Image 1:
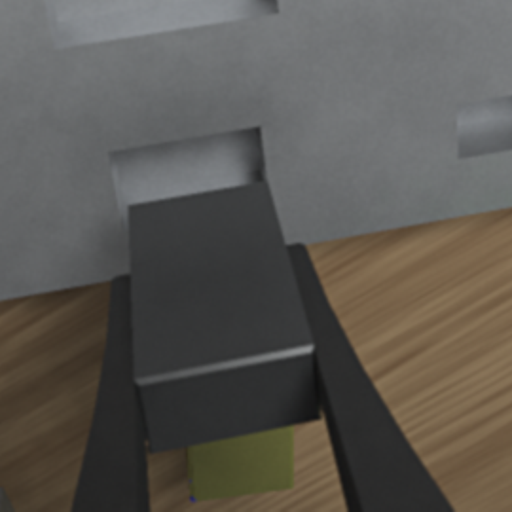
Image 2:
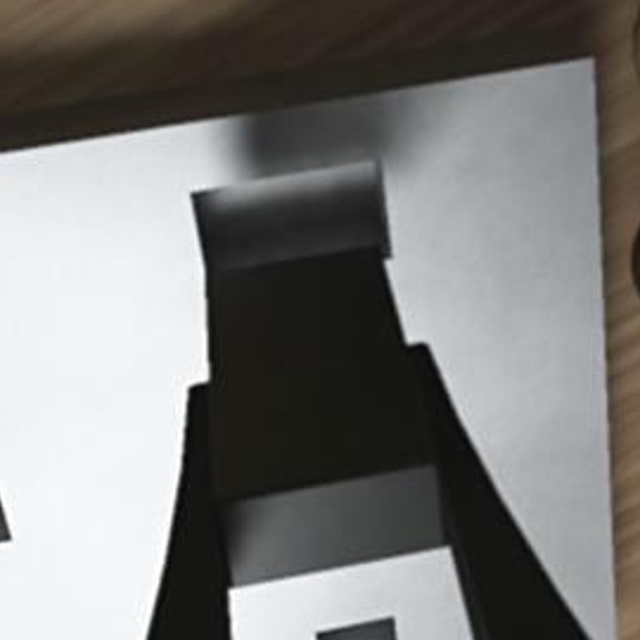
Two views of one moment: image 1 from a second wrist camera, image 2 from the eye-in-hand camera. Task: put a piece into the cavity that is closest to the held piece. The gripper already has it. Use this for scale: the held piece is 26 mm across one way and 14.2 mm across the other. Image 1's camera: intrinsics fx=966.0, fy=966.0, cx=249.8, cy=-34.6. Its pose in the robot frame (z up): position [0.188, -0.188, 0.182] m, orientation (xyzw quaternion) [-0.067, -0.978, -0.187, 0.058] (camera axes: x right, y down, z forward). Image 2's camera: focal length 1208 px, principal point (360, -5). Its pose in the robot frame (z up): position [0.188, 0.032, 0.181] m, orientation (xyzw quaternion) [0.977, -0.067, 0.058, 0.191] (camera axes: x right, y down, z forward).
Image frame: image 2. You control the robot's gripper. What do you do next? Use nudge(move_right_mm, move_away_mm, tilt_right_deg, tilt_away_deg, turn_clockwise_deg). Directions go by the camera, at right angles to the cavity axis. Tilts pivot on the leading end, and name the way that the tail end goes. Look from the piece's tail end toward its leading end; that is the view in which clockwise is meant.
nudge(1.0, -1.2, 0, -1, 0)
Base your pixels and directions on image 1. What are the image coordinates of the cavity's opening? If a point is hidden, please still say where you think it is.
(191, 178)
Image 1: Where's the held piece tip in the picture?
(202, 222)
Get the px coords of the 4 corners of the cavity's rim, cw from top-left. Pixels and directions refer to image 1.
(108, 152), (260, 126), (270, 204), (123, 230)
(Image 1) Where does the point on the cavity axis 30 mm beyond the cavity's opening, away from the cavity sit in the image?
(205, 275)
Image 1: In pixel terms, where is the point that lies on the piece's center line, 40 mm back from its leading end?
(227, 382)
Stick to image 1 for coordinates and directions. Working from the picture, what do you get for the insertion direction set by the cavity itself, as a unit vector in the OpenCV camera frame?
[-0.14, -0.36, 0.92]
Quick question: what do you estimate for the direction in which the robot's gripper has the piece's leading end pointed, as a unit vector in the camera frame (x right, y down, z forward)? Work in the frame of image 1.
[-0.14, -0.35, 0.93]
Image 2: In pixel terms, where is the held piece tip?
(298, 295)
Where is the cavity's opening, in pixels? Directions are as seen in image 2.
(293, 226)
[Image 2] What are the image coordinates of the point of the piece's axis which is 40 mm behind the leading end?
(329, 500)
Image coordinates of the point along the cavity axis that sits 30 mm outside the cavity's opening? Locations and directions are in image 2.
(313, 344)
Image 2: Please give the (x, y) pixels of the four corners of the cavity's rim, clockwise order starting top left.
(188, 191), (381, 159), (393, 259), (207, 291)
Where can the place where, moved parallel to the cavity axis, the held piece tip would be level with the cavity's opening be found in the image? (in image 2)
(288, 233)
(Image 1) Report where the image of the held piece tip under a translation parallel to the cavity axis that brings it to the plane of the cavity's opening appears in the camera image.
(195, 172)
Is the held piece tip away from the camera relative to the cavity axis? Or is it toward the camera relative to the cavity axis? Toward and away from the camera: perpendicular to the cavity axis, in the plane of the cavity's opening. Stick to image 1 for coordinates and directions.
Toward
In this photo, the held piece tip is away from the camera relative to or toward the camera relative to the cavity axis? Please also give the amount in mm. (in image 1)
Toward, 1.3 mm
